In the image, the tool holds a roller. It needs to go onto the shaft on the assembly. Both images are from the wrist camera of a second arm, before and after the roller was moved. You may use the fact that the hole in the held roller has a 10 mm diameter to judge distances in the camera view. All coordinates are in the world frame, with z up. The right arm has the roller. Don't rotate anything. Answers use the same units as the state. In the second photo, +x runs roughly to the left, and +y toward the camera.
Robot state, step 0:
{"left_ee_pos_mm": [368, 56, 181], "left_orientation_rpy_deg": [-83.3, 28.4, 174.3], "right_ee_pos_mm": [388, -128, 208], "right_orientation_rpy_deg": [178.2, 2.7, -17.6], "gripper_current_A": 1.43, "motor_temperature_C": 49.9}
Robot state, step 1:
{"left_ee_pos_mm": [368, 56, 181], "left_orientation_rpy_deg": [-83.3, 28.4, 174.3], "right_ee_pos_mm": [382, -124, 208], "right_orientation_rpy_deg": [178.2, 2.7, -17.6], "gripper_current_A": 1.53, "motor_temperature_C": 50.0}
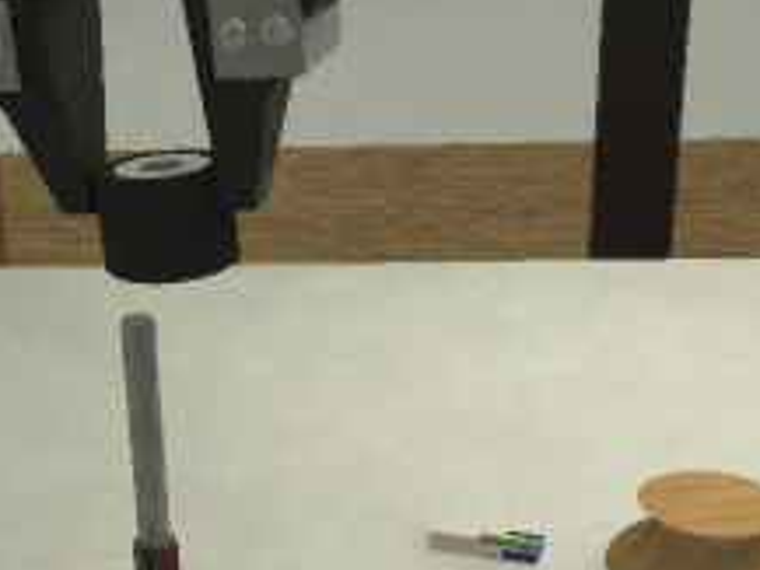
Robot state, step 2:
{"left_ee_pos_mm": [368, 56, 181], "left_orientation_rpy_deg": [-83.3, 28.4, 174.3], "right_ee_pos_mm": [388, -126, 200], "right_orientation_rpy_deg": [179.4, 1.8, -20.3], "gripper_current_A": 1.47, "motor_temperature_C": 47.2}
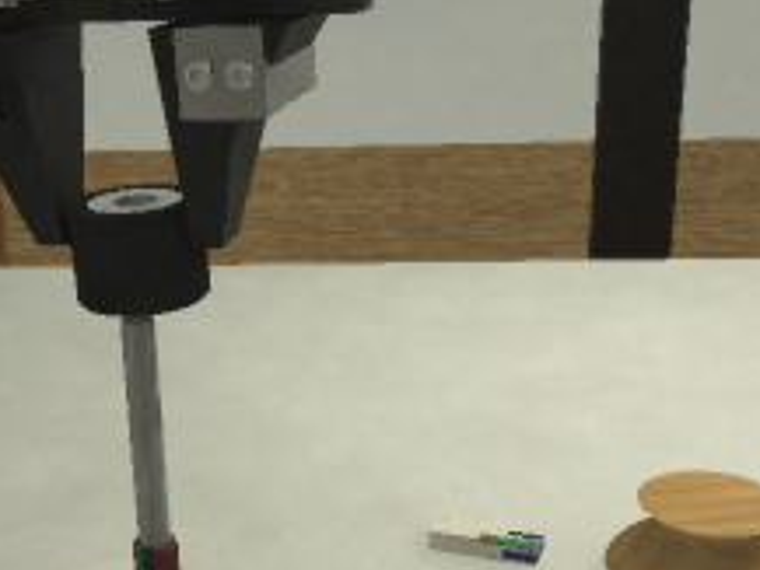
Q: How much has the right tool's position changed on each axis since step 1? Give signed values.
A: [6, -2, -8]
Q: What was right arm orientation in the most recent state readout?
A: [179.4, 1.8, -20.3]
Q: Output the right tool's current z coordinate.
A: 200
